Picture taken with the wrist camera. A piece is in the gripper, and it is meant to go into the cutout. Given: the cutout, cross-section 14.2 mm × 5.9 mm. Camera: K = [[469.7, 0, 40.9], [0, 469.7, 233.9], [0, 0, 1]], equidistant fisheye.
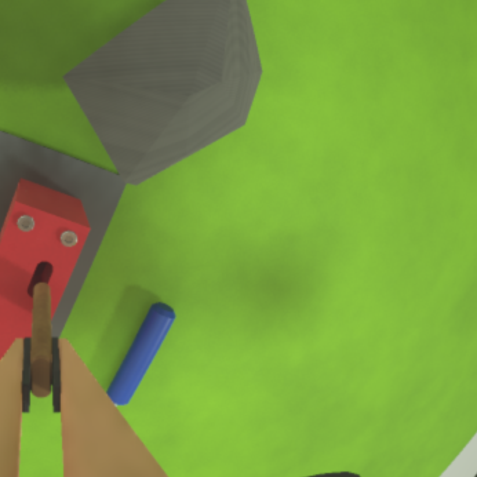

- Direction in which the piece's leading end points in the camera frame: [0.01, -0.33, 0.94]
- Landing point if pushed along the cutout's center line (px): [42, 299]
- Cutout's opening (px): [40, 280]
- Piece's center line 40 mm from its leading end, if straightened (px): [42, 365]
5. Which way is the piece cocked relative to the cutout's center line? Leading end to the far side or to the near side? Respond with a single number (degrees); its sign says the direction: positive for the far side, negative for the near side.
-1.5
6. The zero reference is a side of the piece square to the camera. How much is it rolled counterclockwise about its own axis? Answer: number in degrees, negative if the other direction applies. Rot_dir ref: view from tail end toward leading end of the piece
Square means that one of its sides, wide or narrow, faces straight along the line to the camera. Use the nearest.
+0.6
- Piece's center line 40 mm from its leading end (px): [41, 368]
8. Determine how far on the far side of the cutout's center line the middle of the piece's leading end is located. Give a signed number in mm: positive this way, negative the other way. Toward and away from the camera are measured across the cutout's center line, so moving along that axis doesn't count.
+7.3
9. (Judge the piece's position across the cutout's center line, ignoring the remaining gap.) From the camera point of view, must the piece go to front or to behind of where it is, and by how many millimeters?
To front, 7.3 mm
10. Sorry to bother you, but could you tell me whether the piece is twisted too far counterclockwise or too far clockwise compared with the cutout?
Counterclockwise
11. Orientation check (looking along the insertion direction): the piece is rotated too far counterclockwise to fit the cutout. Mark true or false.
True
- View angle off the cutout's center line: 23.4°
